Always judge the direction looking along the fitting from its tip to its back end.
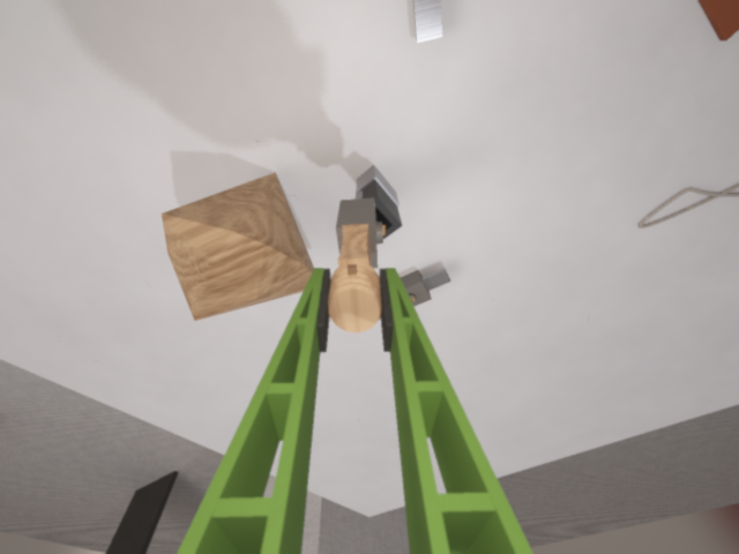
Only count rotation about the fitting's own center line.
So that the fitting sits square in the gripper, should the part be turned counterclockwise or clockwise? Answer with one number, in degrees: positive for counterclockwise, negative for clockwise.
5
